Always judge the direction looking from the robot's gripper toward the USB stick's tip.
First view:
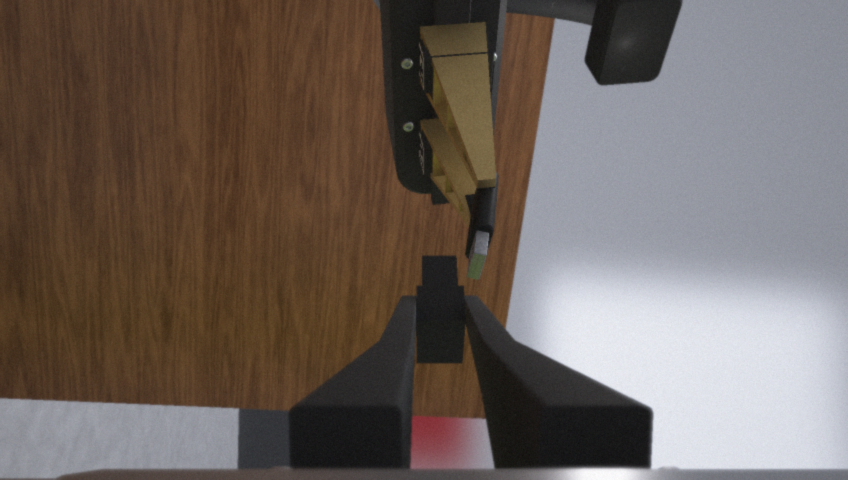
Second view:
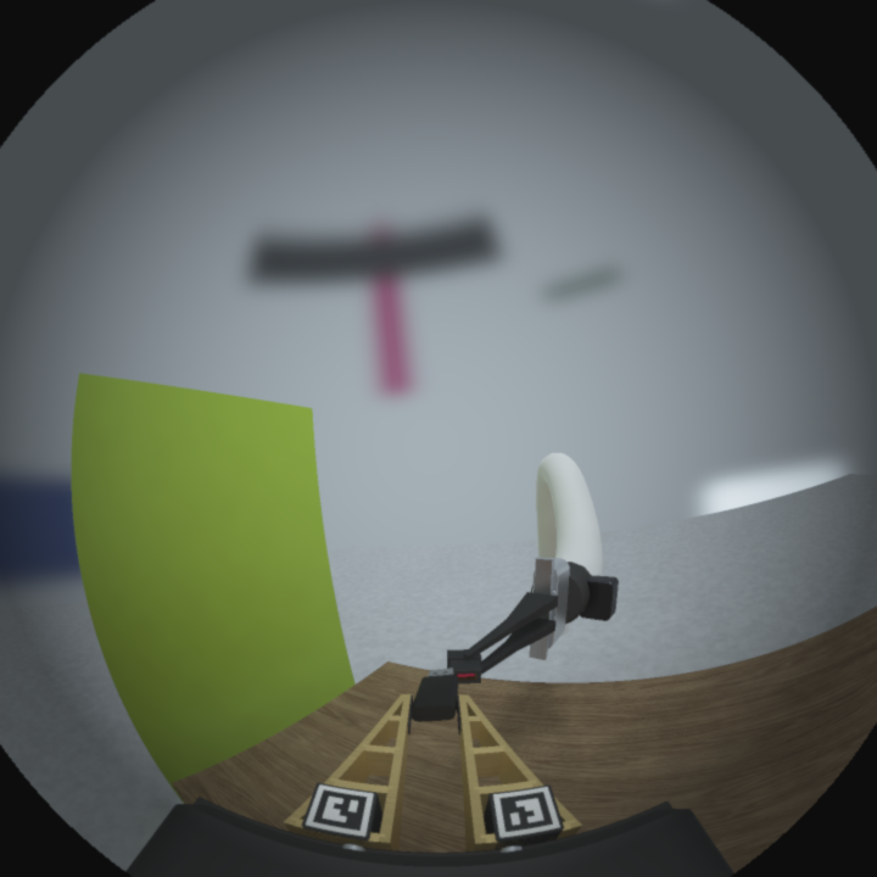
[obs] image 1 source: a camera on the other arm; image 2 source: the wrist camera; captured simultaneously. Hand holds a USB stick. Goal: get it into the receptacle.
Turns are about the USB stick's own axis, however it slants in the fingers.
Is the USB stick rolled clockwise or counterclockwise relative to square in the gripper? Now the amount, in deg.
9° counterclockwise
